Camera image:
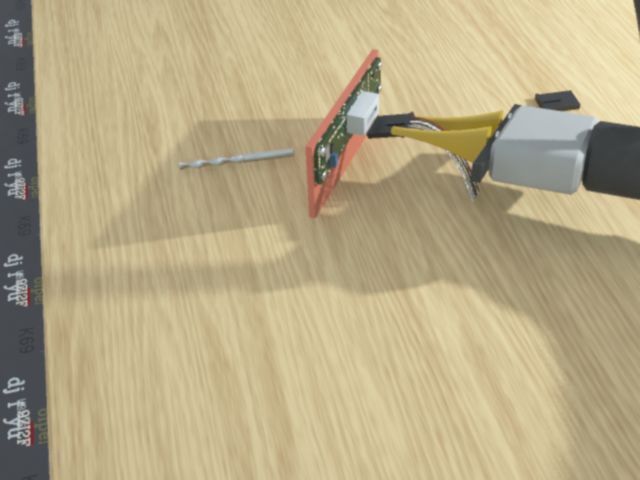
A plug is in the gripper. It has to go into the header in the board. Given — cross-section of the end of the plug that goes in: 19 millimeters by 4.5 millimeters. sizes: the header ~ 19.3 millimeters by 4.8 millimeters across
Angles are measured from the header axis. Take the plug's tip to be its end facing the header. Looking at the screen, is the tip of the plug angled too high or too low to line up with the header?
Too low
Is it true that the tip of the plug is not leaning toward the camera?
Yes
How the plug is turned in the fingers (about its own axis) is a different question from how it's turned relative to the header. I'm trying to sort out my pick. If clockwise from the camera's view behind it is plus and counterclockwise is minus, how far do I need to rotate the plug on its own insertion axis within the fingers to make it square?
19°
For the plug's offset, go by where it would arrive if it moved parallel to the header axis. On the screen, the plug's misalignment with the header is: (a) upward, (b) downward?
(b) downward
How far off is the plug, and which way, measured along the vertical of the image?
8 mm toward the bottom
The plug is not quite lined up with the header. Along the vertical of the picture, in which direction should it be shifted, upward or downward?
Upward
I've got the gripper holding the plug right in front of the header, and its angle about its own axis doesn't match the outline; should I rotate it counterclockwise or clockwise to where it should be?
Rotate it 6° clockwise.
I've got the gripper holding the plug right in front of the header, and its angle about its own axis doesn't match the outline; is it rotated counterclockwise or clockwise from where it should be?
It's rotated 6° counterclockwise from where it should be.
